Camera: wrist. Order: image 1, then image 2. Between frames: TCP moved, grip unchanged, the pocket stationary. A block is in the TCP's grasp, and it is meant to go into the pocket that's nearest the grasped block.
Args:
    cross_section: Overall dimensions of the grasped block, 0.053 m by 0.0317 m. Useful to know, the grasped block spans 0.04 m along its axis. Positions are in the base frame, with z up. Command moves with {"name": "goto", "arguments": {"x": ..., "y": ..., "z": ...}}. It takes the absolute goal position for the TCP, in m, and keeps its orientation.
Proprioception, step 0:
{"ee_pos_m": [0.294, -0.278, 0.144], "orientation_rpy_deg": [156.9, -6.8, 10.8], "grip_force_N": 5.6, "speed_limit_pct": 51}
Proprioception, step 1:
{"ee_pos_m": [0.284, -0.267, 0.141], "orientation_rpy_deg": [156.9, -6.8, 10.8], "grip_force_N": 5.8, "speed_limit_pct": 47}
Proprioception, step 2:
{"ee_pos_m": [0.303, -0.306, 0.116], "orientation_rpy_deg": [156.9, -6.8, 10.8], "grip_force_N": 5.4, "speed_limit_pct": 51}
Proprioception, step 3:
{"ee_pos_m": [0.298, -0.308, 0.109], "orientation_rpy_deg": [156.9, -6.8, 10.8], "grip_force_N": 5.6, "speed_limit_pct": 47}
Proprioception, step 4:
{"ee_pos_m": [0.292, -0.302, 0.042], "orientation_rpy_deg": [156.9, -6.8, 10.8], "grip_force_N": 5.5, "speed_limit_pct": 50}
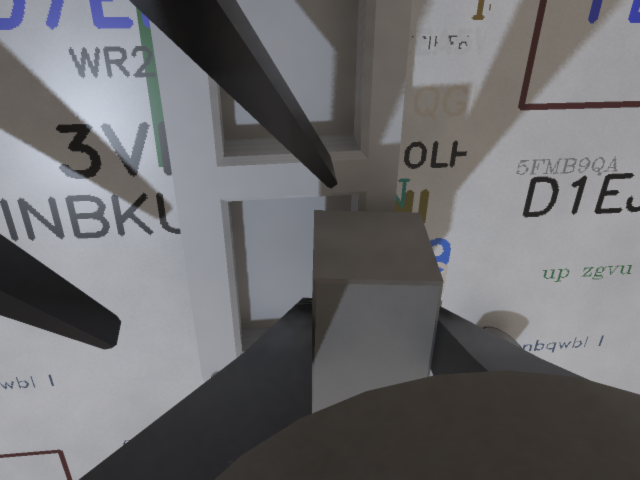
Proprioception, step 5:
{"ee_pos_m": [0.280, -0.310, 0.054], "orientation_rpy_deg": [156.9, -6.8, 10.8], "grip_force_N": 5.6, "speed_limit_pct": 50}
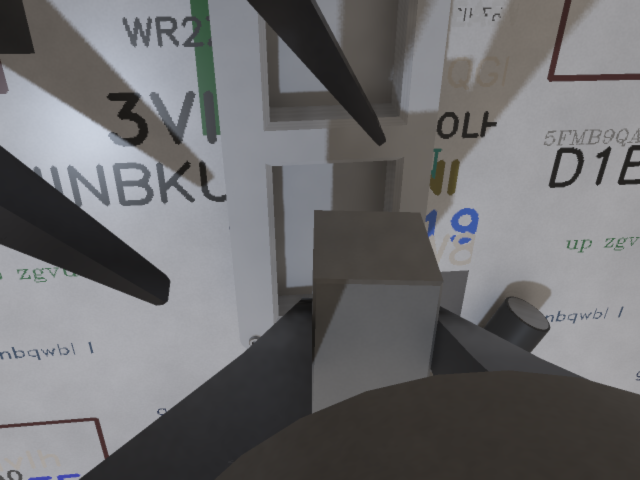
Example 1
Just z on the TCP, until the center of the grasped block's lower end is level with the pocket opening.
{"name": "goto", "arguments": {"x": 0.280, "y": -0.310, "z": 0.037}}
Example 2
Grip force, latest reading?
5.6 N
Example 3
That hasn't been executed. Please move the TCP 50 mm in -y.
{"name": "goto", "arguments": {"x": 0.280, "y": -0.360, "z": 0.054}}
